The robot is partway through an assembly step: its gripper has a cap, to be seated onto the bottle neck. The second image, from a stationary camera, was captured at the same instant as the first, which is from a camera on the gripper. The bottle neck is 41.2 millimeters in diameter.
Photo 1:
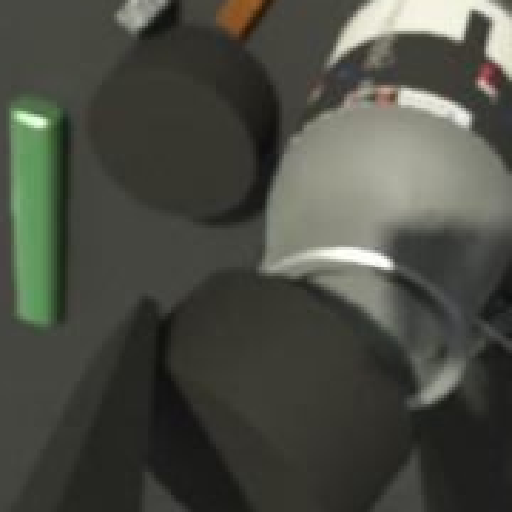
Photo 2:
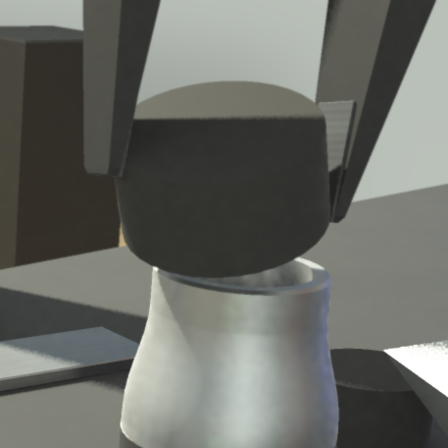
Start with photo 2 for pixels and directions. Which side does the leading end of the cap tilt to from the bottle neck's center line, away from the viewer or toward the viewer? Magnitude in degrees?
20° away

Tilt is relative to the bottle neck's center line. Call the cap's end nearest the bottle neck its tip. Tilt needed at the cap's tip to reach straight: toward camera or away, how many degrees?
Toward, 20°

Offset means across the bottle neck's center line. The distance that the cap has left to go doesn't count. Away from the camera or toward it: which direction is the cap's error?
Toward the camera.

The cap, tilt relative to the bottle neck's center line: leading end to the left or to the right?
right

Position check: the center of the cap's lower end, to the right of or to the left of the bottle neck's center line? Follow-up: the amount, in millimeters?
5 mm left
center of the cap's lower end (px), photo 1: [298, 377]
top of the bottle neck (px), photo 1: [352, 341]
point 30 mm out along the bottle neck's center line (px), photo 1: [310, 476]
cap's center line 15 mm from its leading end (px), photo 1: [243, 437]
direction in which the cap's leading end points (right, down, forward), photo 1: [0.60, -0.61, 0.52]
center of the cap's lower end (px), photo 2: [226, 220]
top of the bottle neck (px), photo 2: [243, 267]
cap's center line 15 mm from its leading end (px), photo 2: [220, 161]
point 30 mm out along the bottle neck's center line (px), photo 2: [254, 137]
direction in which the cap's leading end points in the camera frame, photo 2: [0.07, 0.83, 0.55]
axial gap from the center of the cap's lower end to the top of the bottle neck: 12 mm
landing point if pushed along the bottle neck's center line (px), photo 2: [222, 271]
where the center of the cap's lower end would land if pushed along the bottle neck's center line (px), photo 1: [315, 329]

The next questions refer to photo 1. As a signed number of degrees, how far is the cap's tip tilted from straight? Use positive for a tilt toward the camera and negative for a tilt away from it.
+8°

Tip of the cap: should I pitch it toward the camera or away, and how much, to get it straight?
Away, 8°
